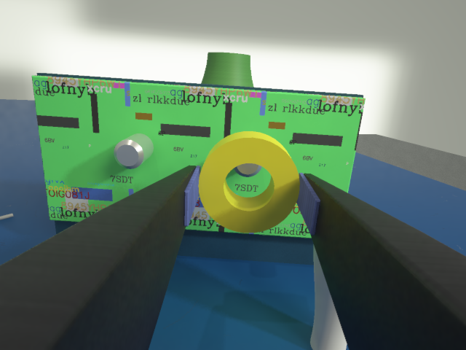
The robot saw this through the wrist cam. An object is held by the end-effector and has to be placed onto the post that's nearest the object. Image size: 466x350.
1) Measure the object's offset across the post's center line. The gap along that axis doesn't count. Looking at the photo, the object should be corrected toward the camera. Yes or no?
Yes
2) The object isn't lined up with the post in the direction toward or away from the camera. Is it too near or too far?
Too far
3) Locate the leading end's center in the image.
(248,176)
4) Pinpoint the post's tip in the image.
(247,163)
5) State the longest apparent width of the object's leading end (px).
91 px
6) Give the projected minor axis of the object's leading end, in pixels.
86 px
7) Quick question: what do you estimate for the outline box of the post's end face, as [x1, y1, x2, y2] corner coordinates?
[236, 152, 258, 174]
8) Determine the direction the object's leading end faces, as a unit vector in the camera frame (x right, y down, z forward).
[0.03, -0.30, 0.95]
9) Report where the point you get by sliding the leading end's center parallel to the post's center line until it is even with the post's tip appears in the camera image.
(247,166)
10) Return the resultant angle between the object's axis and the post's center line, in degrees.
0°
